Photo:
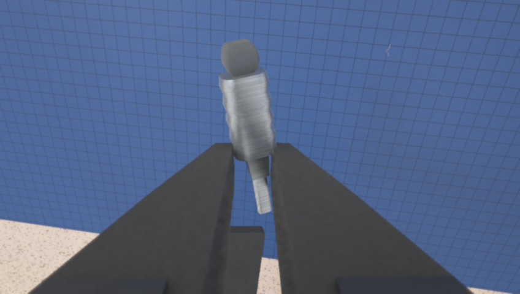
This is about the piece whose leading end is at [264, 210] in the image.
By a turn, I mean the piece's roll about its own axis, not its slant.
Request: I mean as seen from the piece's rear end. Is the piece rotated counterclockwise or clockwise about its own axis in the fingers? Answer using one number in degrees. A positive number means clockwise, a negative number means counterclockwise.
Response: -17
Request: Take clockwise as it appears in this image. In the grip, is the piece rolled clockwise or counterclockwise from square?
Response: Counterclockwise
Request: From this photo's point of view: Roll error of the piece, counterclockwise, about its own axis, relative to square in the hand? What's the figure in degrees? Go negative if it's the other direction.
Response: 17
